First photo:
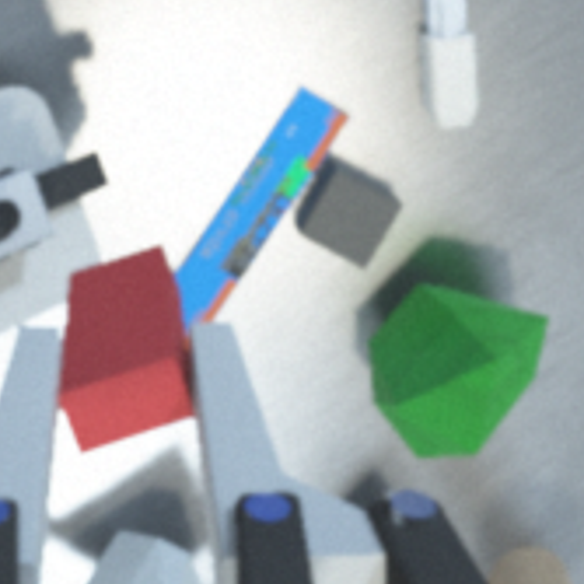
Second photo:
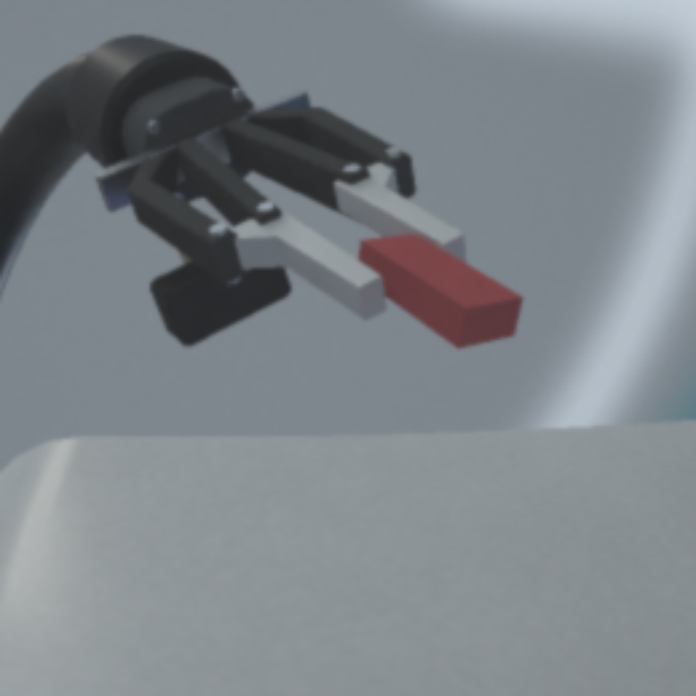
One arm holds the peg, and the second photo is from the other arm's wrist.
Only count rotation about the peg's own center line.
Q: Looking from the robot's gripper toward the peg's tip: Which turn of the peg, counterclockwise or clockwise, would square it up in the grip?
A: clockwise
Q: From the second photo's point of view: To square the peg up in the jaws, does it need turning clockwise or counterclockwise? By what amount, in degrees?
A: counterclockwise, 19°
